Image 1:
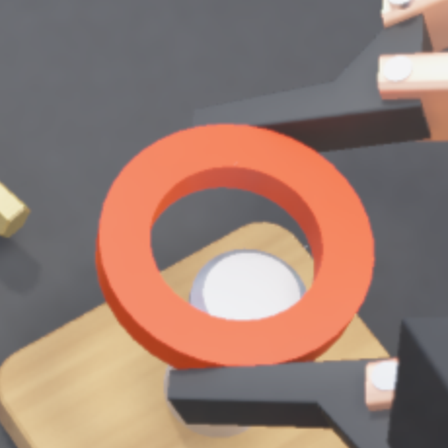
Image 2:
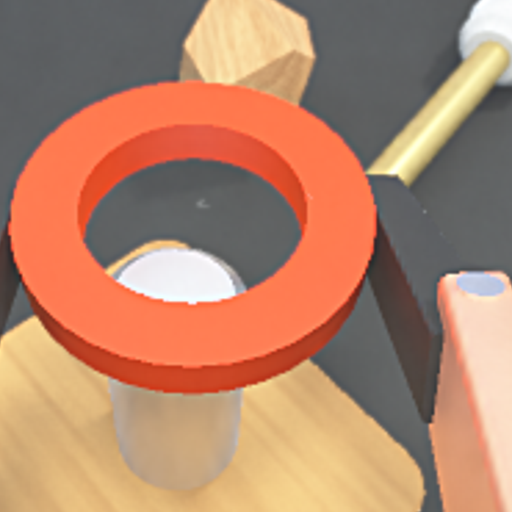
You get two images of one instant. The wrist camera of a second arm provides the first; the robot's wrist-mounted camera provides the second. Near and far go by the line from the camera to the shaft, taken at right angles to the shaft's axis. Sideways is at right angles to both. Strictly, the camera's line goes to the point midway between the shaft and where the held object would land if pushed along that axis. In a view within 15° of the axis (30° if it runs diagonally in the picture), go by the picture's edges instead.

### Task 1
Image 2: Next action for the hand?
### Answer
Move the grasped ring 5.0 mm nearer to the camera. Then push it straight on.
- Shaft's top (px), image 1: [252, 295]
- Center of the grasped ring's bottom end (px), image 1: [229, 260]
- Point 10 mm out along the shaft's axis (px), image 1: [263, 266]
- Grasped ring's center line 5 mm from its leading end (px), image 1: [234, 246]
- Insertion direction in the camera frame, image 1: [0.00, 0.40, 0.92]
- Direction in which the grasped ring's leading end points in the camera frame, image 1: [-0.01, 0.39, 0.92]
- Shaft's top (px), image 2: [173, 299]
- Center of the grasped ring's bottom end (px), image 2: [192, 238]
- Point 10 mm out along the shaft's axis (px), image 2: [172, 252]
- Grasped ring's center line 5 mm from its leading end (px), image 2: [192, 214]
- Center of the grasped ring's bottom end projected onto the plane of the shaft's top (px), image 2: [192, 267]
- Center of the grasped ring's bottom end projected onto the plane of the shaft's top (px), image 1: [222, 278]
